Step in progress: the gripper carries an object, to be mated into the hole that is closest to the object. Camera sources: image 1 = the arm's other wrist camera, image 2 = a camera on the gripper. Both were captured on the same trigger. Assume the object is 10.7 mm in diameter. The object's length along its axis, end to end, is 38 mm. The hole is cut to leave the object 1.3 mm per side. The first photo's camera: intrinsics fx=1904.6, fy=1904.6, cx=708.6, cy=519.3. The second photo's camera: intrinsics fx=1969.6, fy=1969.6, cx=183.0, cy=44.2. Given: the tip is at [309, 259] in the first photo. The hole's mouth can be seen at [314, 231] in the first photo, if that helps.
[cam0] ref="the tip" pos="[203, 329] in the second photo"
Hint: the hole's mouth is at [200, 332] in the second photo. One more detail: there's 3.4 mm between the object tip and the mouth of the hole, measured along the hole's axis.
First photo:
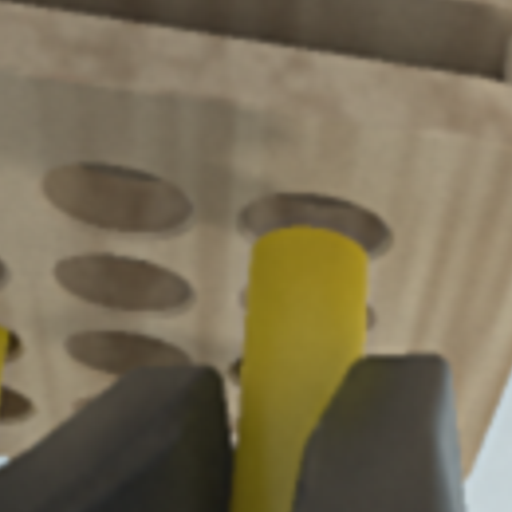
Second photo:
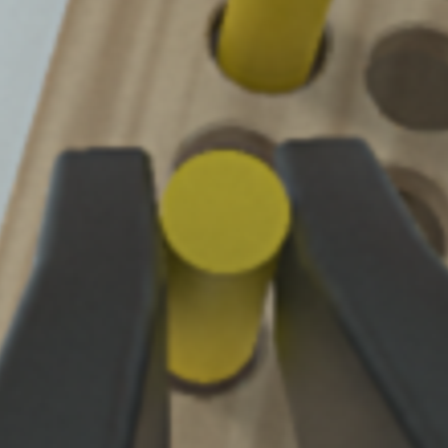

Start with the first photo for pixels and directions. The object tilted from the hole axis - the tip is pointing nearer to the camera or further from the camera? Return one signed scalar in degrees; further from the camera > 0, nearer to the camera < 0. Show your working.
If it were straight, the object would be seen about 63° from end-on
It's seen about 58° from end-on
Its back end leans 63 - 58 = 5° nearer to the camera, so its tip points further from the camera
Final answer: 5

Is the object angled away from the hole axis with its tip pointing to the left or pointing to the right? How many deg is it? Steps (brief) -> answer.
Tip at [309, 259]
20 mm back along its center line: [298, 454]
If it were straight, that would be at [288, 462]
The difference has a component of 8.6 px to the right
At about 11.64 px/mm, that's 8.6 / 11.64 = 0.7 mm
Its back end leans asin(0.7 / 20) = 2° that way, so its tip points to the left
Final answer: Left, 2 deg
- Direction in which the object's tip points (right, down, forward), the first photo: [-0.04, -0.91, 0.41]
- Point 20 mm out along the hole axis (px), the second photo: [221, 259]
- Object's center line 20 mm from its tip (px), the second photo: [214, 272]
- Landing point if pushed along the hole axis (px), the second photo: [200, 341]
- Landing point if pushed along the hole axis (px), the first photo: [312, 226]

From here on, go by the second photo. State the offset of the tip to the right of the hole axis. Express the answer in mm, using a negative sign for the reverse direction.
0.3
